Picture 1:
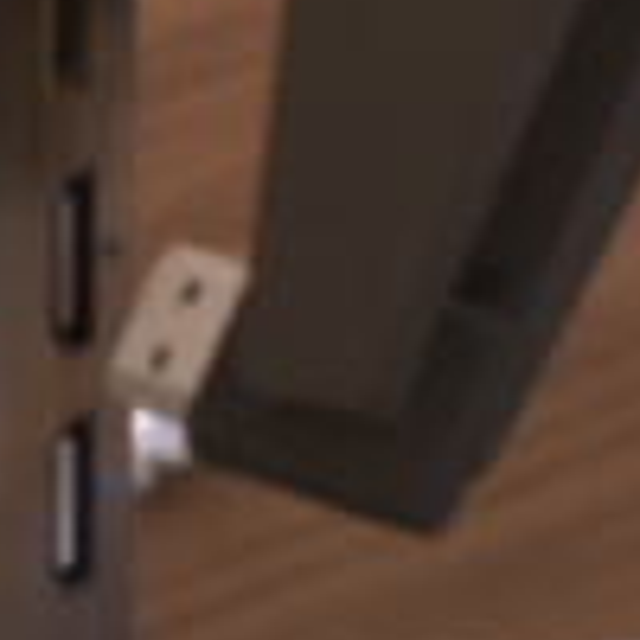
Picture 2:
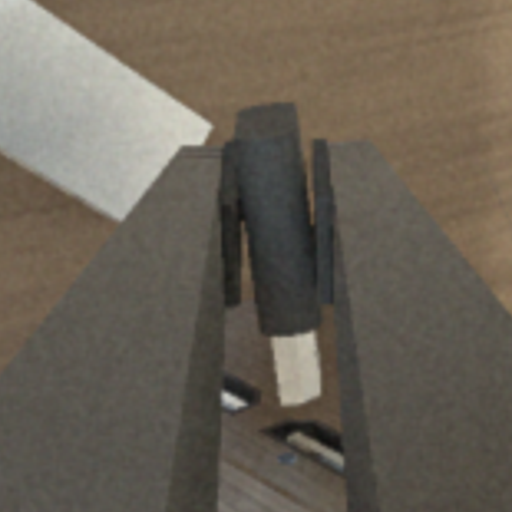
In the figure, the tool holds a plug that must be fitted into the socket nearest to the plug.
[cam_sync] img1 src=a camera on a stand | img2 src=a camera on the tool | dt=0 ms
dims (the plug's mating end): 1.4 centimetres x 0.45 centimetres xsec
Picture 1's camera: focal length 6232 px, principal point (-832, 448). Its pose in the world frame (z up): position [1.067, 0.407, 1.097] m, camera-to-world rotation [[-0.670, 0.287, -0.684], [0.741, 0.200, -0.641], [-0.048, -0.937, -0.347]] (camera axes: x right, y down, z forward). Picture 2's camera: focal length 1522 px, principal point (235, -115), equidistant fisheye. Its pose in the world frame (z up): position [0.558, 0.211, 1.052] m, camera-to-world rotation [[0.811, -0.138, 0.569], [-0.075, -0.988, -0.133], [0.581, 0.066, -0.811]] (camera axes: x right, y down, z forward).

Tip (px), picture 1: (143, 320)
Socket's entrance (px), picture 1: (73, 264)
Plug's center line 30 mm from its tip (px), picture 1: (454, 425)
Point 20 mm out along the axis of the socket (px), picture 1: (276, 308)
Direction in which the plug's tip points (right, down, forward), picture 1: [-0.74, -0.30, 0.60]
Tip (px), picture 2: (301, 381)
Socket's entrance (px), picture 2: (322, 444)
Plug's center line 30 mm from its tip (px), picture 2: (267, 134)
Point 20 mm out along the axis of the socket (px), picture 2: (312, 289)
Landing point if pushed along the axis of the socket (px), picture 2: (304, 434)
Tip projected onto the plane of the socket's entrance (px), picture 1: (72, 304)
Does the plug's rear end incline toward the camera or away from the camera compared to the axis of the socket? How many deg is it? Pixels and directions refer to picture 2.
Away, 4.8 degrees
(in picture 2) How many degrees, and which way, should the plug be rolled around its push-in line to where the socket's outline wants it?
37.1° counterclockwise.
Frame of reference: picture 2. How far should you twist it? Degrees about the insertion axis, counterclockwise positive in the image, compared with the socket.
+37.1
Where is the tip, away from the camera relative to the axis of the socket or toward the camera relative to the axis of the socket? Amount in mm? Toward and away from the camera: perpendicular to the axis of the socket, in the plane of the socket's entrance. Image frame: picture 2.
Away, 2.9 mm
